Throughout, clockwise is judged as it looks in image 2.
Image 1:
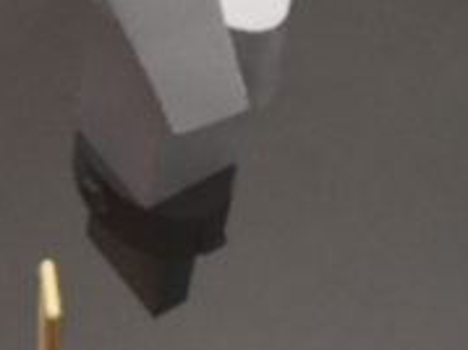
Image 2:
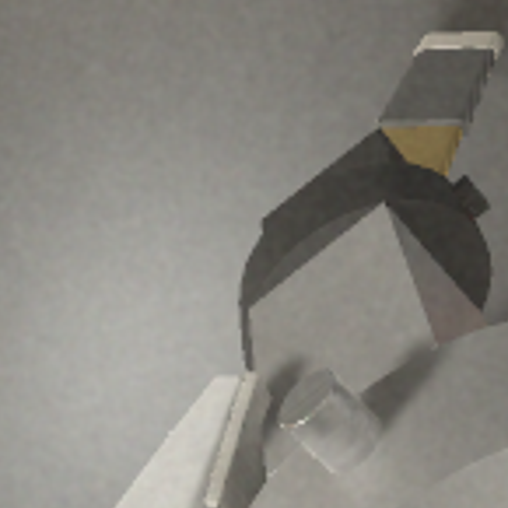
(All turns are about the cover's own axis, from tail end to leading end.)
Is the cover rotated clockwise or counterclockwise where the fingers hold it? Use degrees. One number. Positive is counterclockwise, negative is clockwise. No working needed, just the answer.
31

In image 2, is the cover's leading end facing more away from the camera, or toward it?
Away

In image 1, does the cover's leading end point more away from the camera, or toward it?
Away
